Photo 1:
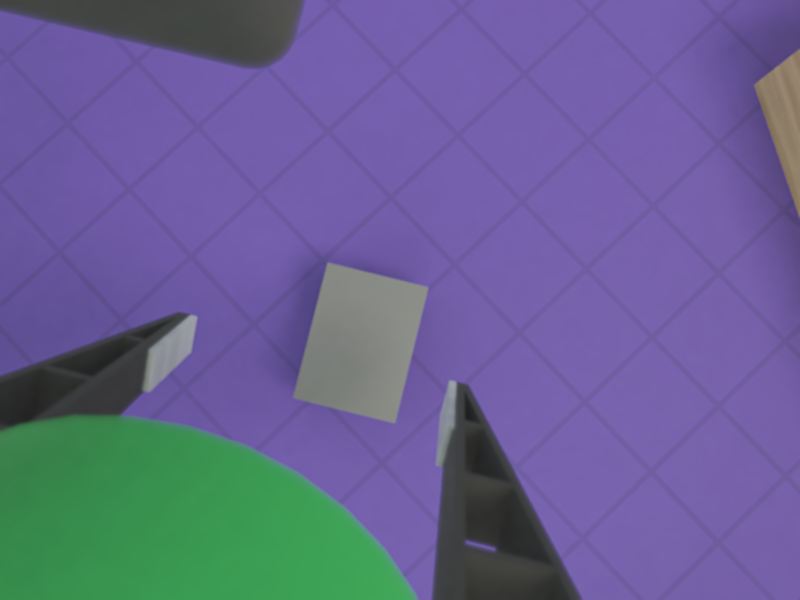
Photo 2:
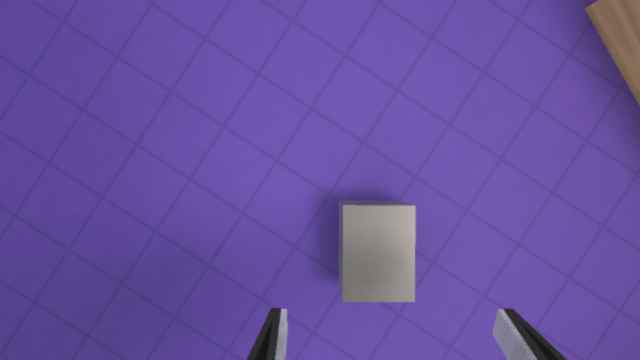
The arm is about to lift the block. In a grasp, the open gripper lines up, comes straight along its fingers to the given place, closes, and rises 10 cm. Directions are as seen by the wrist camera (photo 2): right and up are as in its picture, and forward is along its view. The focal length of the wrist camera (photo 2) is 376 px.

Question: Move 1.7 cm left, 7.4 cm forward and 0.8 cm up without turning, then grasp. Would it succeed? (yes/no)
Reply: no

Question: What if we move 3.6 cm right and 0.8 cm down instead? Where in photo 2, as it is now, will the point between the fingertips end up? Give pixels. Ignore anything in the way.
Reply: [509, 347]

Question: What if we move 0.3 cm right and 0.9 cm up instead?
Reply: [402, 293]

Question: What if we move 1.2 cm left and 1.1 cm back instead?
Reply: [354, 335]

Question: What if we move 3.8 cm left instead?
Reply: [267, 321]

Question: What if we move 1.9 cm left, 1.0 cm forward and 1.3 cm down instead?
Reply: [329, 347]
